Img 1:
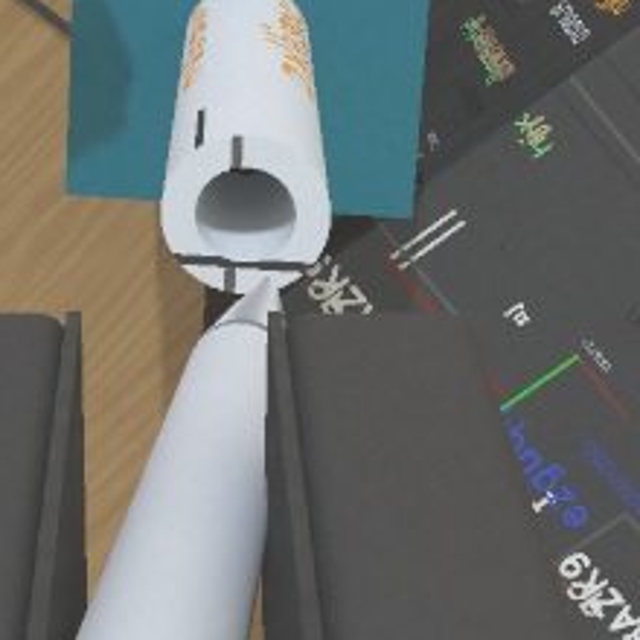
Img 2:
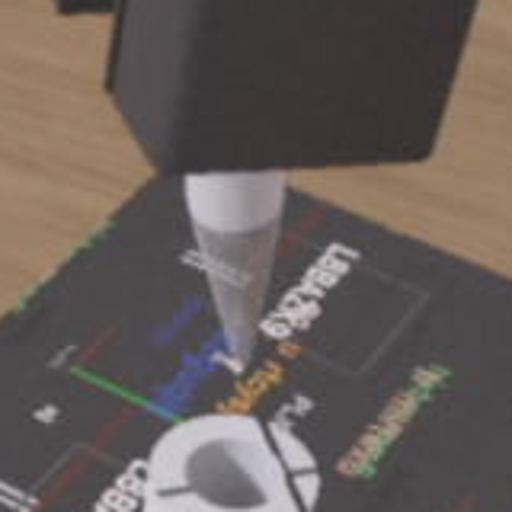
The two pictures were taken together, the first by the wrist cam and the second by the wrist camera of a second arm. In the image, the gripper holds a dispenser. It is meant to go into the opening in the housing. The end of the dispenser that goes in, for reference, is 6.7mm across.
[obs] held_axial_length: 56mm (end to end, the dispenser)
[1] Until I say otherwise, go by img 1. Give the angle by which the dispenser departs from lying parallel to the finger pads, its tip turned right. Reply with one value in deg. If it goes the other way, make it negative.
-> 9

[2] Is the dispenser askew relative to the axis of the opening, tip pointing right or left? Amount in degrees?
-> right, 6 degrees

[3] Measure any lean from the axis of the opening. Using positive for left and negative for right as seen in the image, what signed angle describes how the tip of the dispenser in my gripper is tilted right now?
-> -6°

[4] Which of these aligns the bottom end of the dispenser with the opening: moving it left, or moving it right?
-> left

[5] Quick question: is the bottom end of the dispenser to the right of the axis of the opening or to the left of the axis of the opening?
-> right

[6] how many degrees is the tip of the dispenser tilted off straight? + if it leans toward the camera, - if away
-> -11°

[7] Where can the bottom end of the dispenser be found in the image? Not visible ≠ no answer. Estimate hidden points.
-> (268, 285)

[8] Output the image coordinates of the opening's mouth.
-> (245, 215)

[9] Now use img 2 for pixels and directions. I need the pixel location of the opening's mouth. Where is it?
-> (233, 473)

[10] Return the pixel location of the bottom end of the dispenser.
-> (242, 358)

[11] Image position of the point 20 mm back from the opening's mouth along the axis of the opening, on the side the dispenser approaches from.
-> (264, 288)

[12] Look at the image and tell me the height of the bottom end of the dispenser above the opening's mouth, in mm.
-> 11.4 mm

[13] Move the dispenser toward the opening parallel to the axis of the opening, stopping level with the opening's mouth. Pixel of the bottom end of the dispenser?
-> (226, 459)

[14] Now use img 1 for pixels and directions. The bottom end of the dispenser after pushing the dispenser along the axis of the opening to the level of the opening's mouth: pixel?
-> (266, 215)

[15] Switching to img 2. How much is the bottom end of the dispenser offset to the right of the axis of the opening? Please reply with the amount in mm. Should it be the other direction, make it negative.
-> -0.8

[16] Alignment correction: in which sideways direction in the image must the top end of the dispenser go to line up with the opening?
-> Right

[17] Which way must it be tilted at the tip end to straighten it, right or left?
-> left
